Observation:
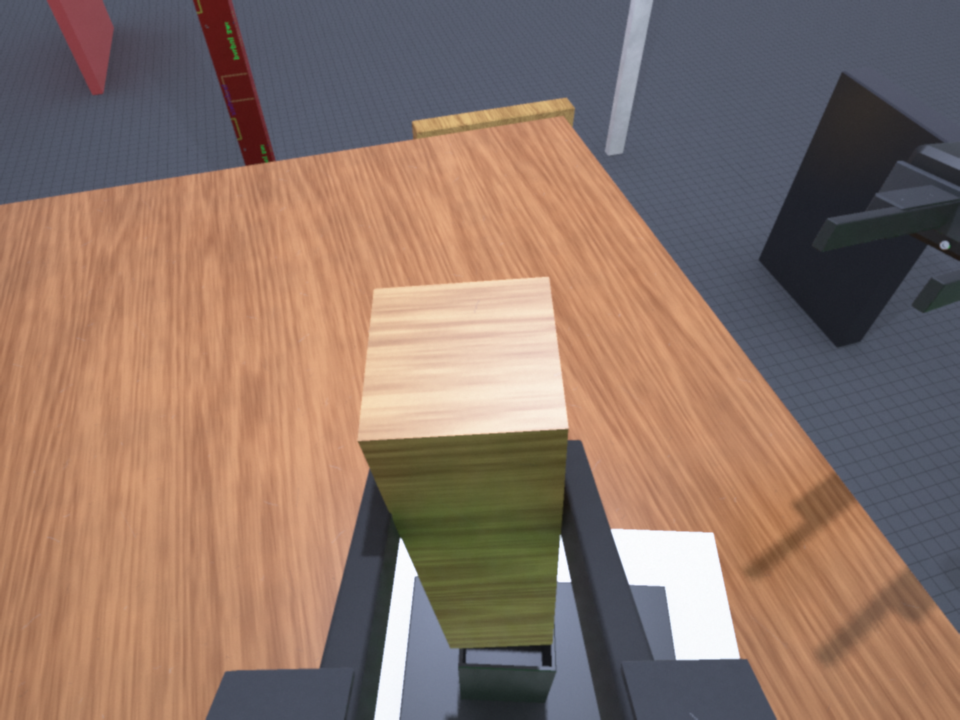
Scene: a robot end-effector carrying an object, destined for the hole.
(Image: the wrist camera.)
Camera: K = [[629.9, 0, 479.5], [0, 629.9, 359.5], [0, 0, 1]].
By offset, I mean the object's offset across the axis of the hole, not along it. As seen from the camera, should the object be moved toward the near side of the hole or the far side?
far

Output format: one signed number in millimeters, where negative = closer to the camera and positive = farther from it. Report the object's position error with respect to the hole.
-5.2

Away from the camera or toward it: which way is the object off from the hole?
toward

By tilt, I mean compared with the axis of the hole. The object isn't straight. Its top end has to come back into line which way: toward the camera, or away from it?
away

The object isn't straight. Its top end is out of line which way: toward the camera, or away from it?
toward

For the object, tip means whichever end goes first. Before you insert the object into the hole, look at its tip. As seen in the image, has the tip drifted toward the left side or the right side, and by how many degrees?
The right side, 4 degrees

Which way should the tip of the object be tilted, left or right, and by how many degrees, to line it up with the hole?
Left, 4 degrees

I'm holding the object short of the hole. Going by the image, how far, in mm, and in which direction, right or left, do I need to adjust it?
3.6 mm, right

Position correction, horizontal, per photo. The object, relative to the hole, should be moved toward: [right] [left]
Right

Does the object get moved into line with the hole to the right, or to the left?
right

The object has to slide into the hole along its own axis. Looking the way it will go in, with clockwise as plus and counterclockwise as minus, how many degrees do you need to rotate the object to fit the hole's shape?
+4°

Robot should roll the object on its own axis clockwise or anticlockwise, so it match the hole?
clockwise
